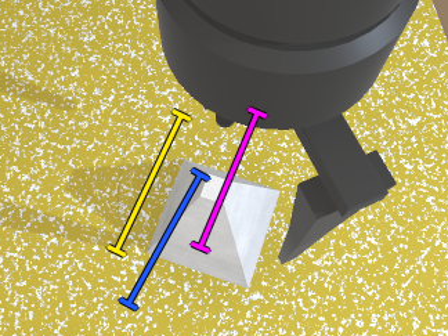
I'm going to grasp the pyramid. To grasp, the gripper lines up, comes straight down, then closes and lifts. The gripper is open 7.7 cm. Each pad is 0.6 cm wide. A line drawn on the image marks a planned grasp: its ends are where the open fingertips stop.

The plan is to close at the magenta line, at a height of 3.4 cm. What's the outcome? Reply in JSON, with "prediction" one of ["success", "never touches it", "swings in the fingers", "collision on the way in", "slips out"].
{"prediction": "success"}
